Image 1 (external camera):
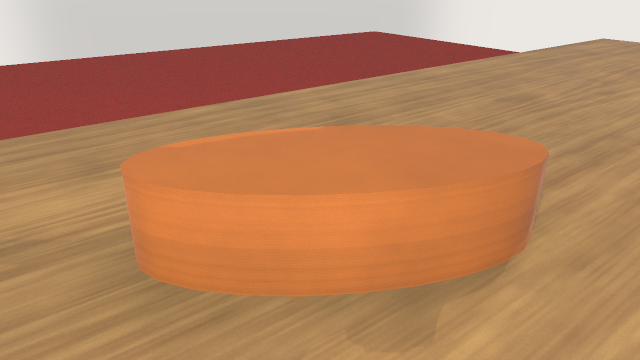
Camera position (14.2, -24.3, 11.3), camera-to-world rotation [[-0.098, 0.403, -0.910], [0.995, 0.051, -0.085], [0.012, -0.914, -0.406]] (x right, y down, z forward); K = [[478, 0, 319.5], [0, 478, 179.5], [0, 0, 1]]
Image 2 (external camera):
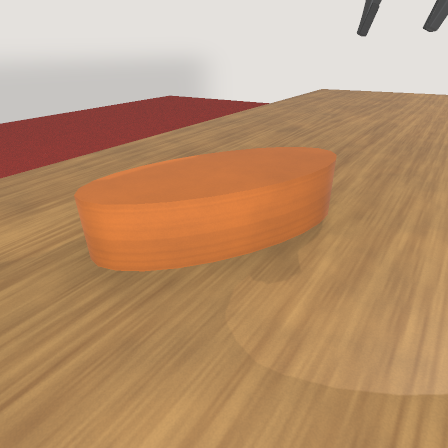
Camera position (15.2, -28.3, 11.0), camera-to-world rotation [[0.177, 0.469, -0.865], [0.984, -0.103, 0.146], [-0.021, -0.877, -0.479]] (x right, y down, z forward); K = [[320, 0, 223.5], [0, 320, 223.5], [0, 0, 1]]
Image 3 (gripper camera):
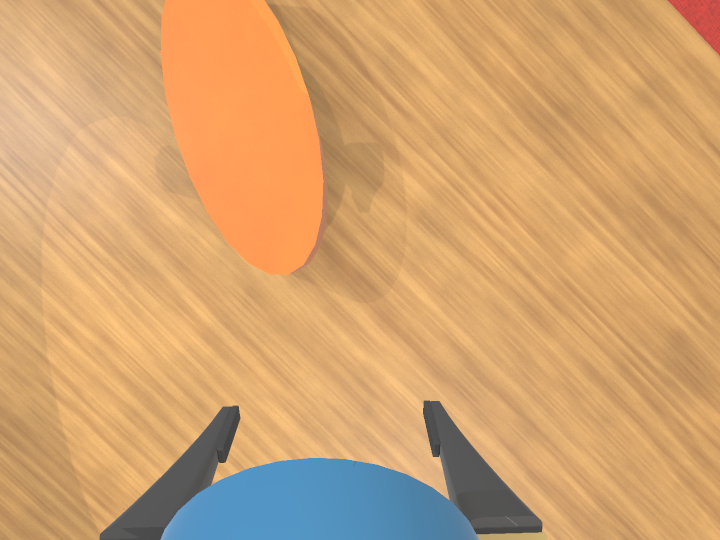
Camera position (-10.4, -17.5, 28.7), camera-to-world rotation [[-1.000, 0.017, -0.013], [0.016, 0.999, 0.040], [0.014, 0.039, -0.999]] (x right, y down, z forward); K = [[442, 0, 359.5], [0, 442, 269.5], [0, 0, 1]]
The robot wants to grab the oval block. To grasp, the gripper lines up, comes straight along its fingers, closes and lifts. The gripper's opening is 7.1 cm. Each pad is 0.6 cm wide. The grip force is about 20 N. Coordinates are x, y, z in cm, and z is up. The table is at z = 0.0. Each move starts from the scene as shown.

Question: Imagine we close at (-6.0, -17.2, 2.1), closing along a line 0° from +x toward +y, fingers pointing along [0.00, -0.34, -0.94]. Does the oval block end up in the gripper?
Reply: No

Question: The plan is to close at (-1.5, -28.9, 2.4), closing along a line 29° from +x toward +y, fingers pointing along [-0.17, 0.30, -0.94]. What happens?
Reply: A finger hits the oval block on the way in.
